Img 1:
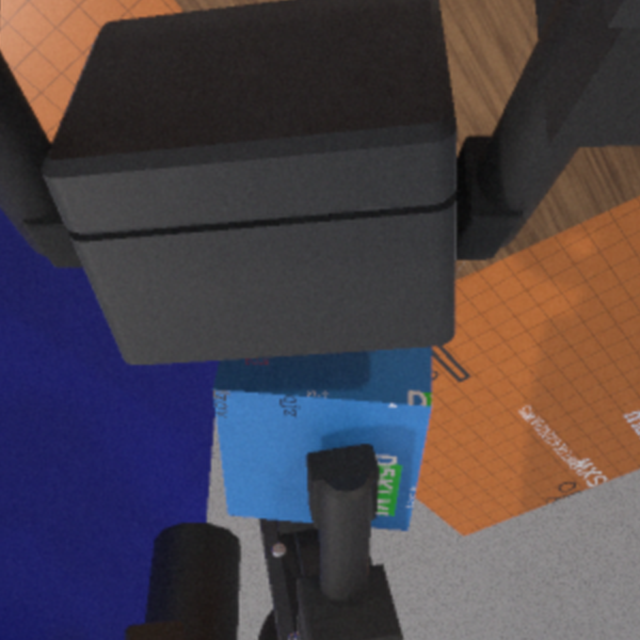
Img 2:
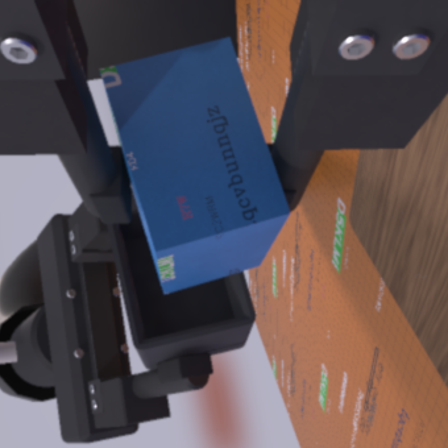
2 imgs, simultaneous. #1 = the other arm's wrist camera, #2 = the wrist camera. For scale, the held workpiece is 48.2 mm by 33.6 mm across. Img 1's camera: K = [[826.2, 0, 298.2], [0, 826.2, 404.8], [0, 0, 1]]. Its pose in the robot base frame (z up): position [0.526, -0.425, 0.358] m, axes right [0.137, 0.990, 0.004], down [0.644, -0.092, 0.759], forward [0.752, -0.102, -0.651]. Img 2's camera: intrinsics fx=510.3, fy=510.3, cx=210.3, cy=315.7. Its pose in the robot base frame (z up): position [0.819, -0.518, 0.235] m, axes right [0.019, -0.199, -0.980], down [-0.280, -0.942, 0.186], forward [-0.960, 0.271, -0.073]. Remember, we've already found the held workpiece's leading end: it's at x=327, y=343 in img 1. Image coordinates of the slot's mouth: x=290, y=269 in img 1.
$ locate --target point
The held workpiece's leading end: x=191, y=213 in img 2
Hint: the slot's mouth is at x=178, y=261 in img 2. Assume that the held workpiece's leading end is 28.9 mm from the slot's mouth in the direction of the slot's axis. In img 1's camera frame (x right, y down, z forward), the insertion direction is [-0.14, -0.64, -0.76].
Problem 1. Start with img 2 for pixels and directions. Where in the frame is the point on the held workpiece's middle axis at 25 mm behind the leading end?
x=192, y=184
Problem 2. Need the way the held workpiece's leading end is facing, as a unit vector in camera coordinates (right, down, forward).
[-0.05, 0.15, 0.99]
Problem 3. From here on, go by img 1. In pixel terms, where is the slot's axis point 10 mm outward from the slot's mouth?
x=297, y=305
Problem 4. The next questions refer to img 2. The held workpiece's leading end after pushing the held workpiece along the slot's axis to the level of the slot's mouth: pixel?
x=192, y=248
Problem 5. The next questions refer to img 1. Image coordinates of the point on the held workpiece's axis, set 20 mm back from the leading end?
x=325, y=399
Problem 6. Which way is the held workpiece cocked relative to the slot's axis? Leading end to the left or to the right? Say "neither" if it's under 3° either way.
right
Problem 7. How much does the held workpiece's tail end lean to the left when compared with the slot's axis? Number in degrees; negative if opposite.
+8
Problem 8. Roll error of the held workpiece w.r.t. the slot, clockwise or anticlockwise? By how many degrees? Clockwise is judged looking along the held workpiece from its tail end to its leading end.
anticlockwise, 3°
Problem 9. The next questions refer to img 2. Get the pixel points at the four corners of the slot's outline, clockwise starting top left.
x=114, y=211, x=209, y=191, x=245, y=314, x=143, y=338
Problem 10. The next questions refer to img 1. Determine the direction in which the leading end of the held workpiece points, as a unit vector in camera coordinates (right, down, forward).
[0.00, -0.65, -0.76]
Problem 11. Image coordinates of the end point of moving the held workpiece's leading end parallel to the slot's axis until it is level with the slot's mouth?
x=311, y=246
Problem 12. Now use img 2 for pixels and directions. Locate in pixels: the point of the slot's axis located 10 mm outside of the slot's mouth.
x=177, y=251
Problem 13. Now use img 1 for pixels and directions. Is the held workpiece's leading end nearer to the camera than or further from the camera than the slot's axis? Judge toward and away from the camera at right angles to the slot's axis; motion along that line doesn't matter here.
further
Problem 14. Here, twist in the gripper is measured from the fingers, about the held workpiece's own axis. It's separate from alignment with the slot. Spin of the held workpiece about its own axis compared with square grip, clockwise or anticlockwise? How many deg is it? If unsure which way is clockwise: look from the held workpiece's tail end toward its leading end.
anticlockwise, 16°
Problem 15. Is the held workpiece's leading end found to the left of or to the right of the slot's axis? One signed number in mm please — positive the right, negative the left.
+5.2
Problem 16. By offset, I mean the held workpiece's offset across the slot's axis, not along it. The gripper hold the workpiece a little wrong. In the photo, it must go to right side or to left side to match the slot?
Left side
